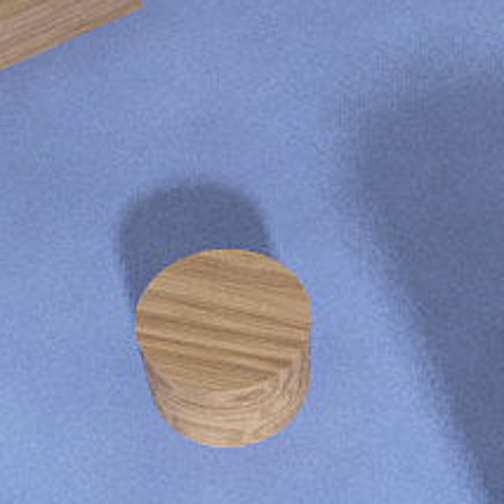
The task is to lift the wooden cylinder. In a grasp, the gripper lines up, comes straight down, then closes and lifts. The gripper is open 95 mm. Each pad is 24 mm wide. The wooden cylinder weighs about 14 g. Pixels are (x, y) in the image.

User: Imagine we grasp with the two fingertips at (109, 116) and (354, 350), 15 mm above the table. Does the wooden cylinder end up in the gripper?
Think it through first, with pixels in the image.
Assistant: Way in: clear.
The fingers overlap it by 7 mm from their tips.
They only catch its edge, so the first finger pushes it aside.
Answer: No
